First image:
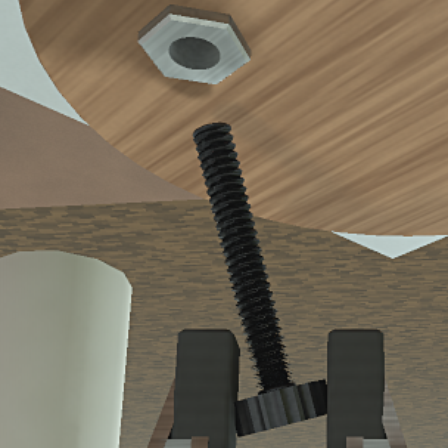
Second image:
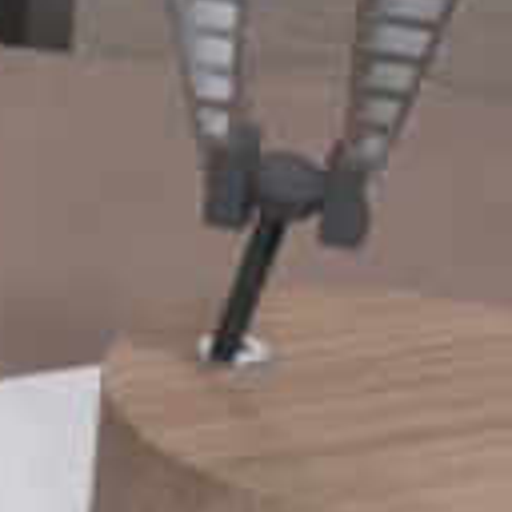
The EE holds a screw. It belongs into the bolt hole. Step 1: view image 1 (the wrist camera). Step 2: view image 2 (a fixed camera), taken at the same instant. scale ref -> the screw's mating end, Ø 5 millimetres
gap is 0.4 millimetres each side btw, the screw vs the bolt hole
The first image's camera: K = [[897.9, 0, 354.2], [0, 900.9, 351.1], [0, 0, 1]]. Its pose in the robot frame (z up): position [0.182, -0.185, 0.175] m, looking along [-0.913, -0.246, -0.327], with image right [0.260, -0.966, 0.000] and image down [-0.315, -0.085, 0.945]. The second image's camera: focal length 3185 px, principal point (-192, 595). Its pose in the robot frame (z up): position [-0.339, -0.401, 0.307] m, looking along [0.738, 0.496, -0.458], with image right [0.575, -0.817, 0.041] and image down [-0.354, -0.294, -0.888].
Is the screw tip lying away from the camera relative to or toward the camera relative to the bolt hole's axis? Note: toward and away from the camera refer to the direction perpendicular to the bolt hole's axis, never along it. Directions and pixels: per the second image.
Toward
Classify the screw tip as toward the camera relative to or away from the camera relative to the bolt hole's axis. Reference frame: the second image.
Toward
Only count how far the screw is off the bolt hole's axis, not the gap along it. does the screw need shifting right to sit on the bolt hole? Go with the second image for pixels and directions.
yes
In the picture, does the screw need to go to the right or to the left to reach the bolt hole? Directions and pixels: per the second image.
It needs to go to the right.
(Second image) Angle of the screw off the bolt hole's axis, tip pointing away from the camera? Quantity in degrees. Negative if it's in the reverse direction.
18
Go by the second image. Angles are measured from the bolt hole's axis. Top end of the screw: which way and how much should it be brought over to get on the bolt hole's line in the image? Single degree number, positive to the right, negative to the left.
-11°
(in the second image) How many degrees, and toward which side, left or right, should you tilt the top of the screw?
11 degrees, left
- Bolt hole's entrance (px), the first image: (194, 53)
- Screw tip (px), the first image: (211, 129)
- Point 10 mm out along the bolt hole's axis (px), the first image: (189, 130)
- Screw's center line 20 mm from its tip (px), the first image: (250, 285)
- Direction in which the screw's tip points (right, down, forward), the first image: [-0.25, -0.97, 0.06]
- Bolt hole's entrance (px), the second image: (233, 346)
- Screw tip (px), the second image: (221, 354)
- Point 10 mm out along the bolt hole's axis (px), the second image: (239, 289)
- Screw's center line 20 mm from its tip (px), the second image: (257, 261)
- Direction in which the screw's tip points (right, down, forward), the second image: [-0.18, 0.67, 0.72]
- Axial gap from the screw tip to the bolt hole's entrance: 2.8 mm
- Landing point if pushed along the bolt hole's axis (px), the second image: (219, 371)
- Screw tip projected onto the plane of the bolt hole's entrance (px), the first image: (212, 109)
